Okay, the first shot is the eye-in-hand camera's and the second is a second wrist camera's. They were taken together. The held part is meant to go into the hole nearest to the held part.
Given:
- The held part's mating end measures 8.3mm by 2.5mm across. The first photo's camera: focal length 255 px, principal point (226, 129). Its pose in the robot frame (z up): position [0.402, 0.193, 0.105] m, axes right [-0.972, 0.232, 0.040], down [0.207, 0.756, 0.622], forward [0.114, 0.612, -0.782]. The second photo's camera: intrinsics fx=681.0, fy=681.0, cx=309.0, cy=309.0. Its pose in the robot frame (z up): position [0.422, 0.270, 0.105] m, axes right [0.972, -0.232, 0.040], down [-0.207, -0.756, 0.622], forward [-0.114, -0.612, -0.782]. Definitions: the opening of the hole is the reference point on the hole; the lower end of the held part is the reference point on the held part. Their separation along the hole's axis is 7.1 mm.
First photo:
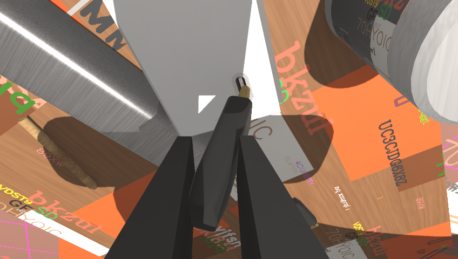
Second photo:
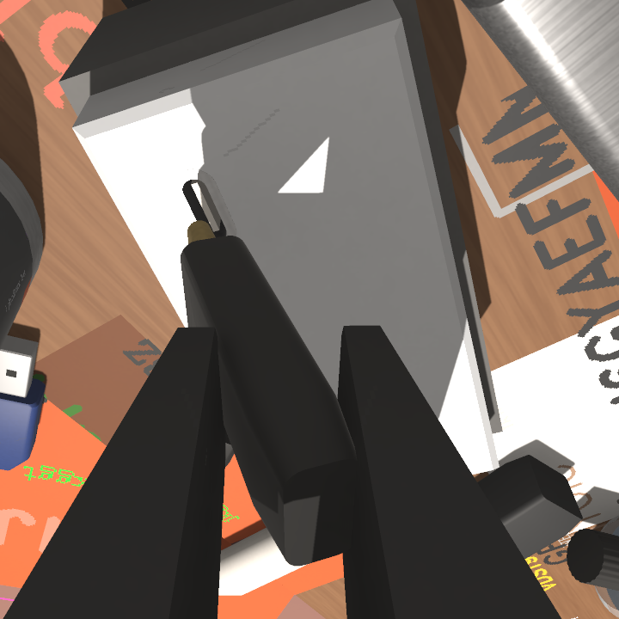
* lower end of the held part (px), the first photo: (245, 97)
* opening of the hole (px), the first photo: (242, 88)
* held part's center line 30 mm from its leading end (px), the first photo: (213, 184)
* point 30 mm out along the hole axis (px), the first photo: (255, 157)
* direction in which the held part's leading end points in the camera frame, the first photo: [0.26, -0.67, 0.70]
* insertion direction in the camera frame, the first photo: [-0.04, -0.62, 0.78]
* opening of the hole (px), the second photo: (205, 211)
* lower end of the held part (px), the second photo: (200, 254)
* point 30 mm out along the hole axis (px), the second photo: (175, 400)
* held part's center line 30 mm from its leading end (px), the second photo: (286, 437)
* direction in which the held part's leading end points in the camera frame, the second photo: [-0.34, -0.51, 0.79]
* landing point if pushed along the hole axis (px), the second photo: (205, 220)
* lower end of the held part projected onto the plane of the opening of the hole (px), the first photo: (242, 85)
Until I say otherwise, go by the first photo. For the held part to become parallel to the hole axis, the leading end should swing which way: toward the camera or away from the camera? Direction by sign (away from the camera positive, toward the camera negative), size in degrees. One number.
+2
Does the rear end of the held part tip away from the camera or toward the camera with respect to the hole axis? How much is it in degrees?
away, 2 degrees
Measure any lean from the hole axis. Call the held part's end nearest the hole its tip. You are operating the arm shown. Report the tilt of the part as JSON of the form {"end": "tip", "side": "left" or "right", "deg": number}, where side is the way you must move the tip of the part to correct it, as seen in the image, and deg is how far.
{"end": "tip", "side": "left", "deg": 18}
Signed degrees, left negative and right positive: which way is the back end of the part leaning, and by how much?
-18°
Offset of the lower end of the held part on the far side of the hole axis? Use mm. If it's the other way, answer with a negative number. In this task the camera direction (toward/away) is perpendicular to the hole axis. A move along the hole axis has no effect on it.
-1.2
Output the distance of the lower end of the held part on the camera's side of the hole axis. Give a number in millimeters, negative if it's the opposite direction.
+1.2
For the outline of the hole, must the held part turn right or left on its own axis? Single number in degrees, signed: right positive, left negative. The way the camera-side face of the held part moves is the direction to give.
-19
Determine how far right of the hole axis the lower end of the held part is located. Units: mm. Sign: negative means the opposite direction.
+0.3
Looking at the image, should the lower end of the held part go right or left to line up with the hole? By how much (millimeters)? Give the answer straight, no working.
left, 0.3 mm
